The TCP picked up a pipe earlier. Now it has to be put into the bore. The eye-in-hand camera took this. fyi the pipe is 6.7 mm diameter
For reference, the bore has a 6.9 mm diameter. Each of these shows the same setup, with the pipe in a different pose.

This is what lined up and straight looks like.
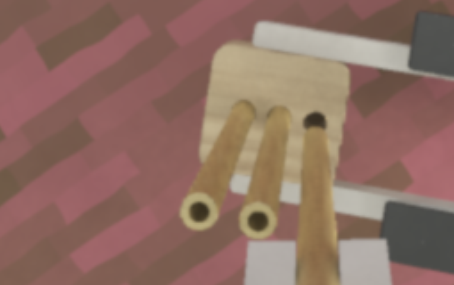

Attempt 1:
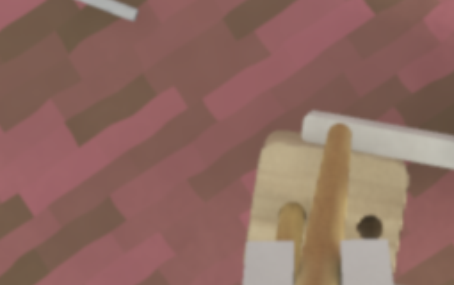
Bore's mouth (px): (370, 228)
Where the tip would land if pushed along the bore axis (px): (339, 134)
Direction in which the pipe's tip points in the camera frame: [0.05, -0.05, 1.00]
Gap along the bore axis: 1.1 mm

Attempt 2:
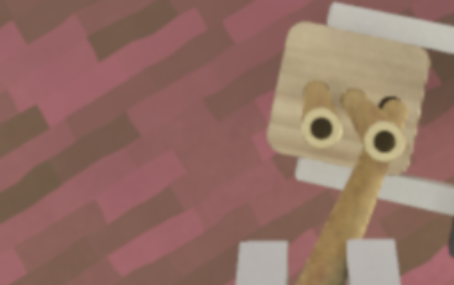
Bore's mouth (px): (390, 108)
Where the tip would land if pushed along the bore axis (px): (390, 108)
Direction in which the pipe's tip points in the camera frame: [0.18, -0.11, 0.98]

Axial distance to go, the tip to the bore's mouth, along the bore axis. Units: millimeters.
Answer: Hard to tell when looking along the axis: about 3 to 32 mm. A side view would settle it.

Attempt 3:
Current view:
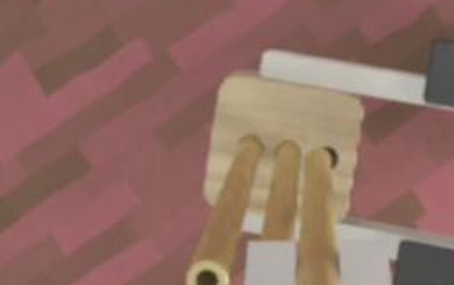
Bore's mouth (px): (325, 159)
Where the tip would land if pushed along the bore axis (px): (317, 152)
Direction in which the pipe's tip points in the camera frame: [0.01, 0.01, 1.00]

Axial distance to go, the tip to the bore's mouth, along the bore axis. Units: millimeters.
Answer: Hard to tell when looking along the axis: about 0 to 28 mm. A side view would settle it.

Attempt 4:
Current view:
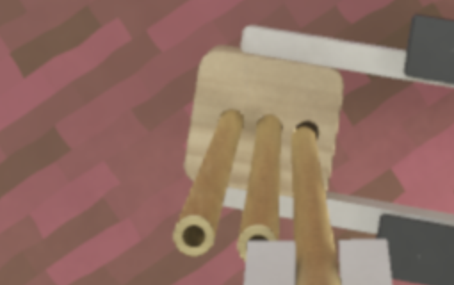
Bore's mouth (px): (306, 133)
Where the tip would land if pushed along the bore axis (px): (302, 132)
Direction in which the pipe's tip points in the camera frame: [-0.03, -0.04, 1.00]

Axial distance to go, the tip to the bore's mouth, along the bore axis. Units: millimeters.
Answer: Hard to tell when looking along the axis: about 0 to 29 mm. A side view would settle it.

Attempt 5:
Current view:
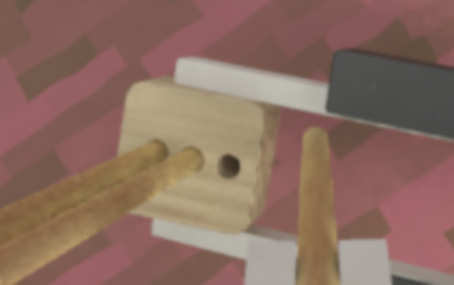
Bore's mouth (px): (228, 166)
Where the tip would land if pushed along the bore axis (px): (318, 136)
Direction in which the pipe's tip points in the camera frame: [0.00, -0.04, 1.00]
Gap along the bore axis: 4.3 mm

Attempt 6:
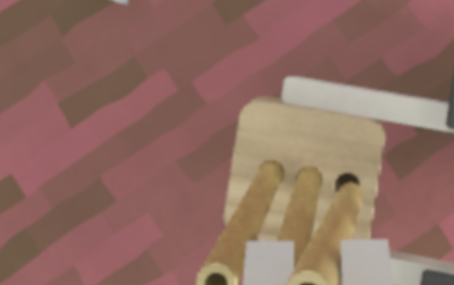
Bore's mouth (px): (347, 185)
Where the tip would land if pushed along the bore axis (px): (350, 190)
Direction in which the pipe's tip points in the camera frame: [0.08, 0.09, 0.99]

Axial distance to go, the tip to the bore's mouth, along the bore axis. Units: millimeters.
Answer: Hard to tell when looking along the axis: about 0 to 26 mm. A side view would settle it.

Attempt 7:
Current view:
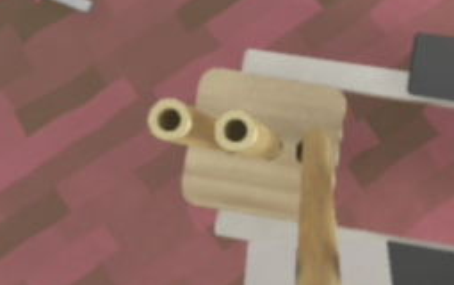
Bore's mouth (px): (307, 152)
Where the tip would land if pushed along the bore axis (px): (315, 139)
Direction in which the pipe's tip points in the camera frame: [0.00, -0.04, 1.00]

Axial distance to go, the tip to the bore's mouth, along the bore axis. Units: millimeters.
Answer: Hard to tell when looking along the axis: about 0 to 21 mm. A side view would settle it.
